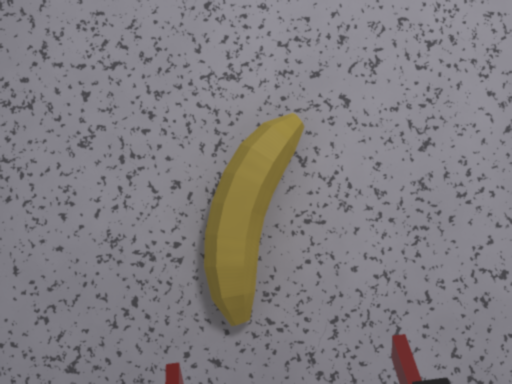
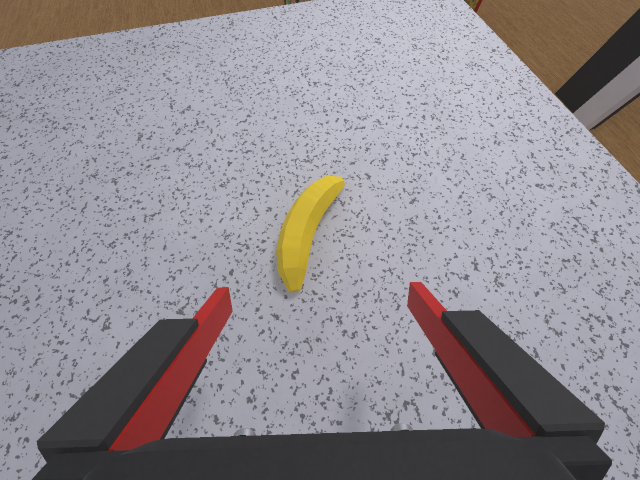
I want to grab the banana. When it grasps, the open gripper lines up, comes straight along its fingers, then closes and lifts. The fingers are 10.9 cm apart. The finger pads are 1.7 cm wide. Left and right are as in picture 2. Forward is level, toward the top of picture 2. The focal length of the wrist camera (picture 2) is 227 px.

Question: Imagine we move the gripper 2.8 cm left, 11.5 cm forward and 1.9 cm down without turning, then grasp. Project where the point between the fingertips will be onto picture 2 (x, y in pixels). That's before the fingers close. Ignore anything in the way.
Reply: (287, 166)

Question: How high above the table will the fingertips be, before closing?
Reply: 6.2 cm

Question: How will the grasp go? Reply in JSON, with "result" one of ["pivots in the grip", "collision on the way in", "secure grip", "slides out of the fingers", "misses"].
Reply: {"result": "misses"}

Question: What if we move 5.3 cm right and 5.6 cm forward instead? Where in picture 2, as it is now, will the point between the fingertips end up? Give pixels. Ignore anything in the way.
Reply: (394, 215)

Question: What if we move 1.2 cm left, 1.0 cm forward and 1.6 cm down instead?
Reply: (302, 283)
